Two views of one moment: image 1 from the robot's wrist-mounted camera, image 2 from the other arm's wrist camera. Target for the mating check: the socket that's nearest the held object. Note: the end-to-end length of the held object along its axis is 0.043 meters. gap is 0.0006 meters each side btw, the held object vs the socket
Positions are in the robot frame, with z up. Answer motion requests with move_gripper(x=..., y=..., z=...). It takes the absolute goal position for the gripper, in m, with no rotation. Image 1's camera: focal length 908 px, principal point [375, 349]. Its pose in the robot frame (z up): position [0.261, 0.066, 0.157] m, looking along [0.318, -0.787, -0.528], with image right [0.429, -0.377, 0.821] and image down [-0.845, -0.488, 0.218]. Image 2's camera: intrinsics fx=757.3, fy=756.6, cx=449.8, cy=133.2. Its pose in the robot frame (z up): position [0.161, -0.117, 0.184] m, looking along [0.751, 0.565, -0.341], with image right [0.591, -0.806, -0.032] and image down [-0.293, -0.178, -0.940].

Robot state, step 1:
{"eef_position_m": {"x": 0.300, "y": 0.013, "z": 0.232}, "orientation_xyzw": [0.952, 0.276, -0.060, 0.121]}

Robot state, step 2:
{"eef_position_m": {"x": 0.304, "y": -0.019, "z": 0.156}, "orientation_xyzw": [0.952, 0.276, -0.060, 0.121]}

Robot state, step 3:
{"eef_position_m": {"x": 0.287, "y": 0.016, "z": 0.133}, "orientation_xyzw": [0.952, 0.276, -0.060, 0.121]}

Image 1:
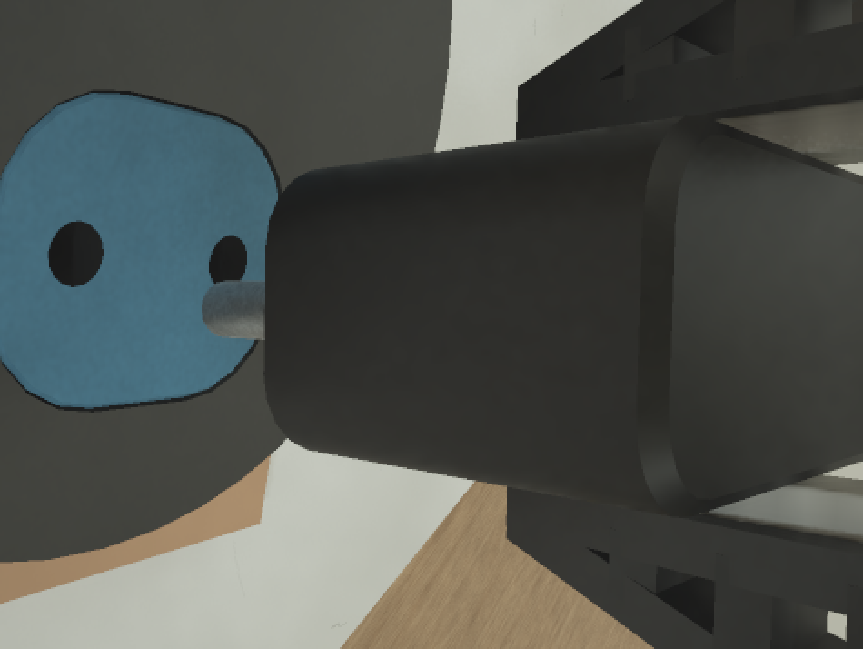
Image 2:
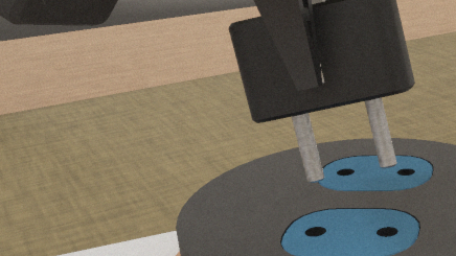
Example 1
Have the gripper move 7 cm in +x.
move_gripper(x=0.357, y=0.016, z=0.133)

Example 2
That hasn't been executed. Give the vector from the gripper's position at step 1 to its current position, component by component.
{"x": -0.013, "y": 0.003, "z": -0.099}

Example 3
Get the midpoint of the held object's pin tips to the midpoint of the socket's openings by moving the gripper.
move_gripper(x=0.287, y=0.018, z=0.116)

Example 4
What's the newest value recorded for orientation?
[0.952, 0.276, -0.060, 0.121]
